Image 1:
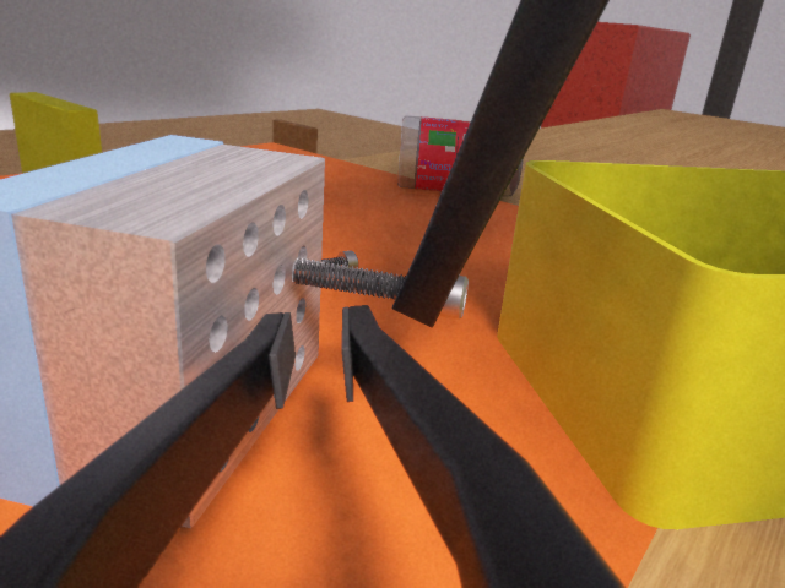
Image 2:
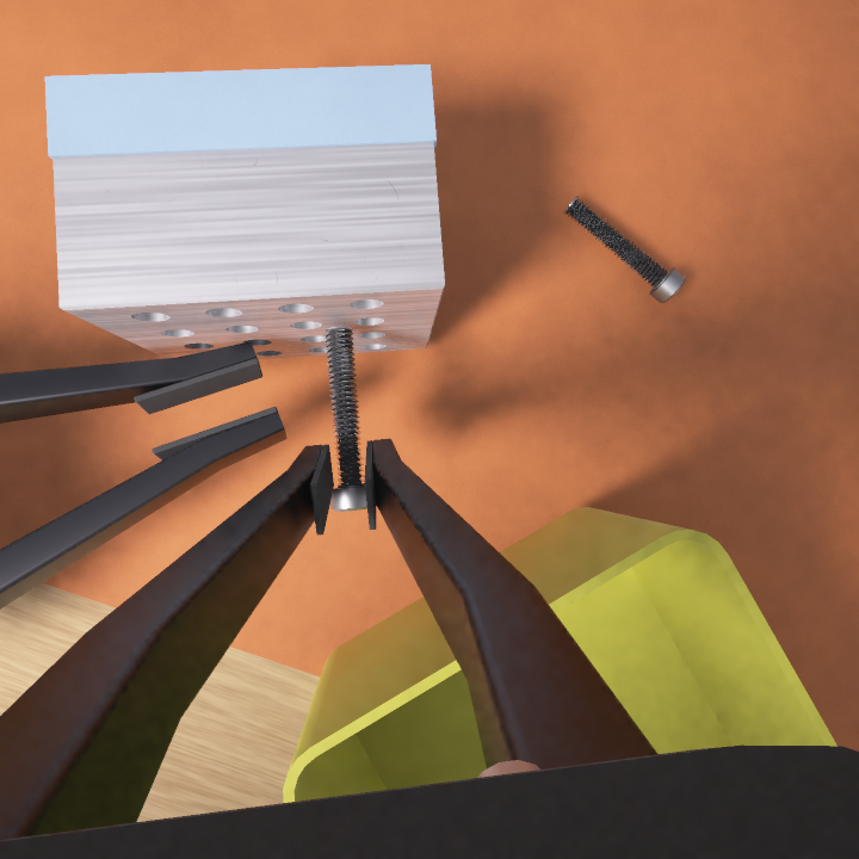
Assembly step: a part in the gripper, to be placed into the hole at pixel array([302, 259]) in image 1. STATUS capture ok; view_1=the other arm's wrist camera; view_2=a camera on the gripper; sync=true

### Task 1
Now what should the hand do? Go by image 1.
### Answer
Shift the part 4 mm up in the image and 8 mm away from the camera. Then push it straight in.
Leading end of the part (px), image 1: (296, 270)
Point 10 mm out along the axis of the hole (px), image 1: (333, 264)
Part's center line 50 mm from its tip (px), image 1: (464, 298)
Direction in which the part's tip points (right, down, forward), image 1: [-0.97, -0.16, 0.15]
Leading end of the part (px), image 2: (338, 329)
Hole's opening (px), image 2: (369, 321)
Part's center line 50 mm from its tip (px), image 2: (353, 508)
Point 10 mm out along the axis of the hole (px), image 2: (371, 356)
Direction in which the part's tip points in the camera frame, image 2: [-0.09, -0.99, 0.05]
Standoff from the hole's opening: 2 mm
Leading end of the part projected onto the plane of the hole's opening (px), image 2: (338, 323)
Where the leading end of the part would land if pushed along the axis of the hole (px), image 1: (291, 269)
